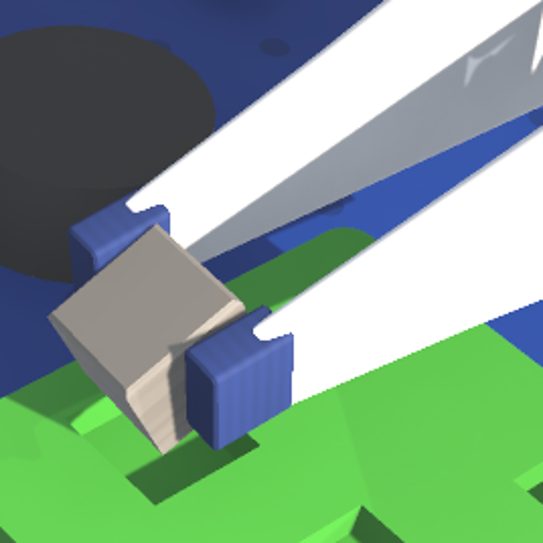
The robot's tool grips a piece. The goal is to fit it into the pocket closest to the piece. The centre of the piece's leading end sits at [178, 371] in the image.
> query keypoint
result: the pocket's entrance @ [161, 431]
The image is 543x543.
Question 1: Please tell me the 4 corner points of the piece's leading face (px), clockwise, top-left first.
[94, 376], [190, 295], [266, 366], [165, 451]
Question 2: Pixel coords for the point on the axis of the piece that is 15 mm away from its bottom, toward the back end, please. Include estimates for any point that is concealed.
[150, 324]
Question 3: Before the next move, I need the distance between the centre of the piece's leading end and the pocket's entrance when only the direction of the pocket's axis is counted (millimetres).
14
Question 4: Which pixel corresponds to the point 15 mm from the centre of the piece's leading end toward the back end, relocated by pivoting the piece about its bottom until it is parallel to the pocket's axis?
[192, 305]
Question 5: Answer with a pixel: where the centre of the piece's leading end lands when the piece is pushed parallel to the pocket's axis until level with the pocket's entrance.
[165, 429]
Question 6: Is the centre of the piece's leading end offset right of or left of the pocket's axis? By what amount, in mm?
1 mm right
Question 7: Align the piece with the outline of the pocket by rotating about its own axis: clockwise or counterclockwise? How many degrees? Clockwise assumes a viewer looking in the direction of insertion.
6° counterclockwise
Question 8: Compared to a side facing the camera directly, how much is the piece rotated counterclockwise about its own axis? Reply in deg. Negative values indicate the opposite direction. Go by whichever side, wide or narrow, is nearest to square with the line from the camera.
12
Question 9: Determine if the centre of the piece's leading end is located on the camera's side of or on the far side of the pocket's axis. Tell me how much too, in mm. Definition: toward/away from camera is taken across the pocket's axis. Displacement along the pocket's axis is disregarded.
1 mm to the far side
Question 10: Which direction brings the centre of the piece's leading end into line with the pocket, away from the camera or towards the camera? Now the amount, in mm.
1 mm towards
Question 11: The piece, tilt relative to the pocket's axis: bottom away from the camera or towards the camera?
away
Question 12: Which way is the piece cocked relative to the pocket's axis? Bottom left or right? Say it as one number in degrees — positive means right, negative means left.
23
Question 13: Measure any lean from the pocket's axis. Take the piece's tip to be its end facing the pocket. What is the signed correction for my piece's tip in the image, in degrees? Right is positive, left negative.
-23°
